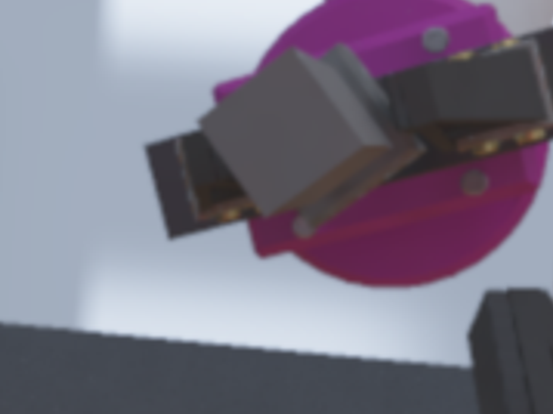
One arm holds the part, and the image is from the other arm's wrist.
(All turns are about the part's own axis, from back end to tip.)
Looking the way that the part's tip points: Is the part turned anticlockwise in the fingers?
no

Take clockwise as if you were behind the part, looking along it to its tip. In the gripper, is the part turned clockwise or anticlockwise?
clockwise
